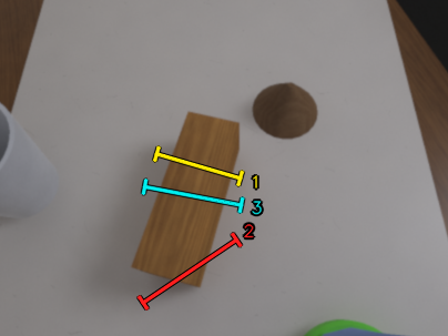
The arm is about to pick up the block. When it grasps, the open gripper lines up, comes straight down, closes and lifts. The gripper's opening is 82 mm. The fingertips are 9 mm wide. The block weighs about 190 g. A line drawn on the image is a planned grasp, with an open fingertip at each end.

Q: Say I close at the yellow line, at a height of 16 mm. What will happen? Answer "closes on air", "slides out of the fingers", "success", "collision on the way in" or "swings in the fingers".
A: success
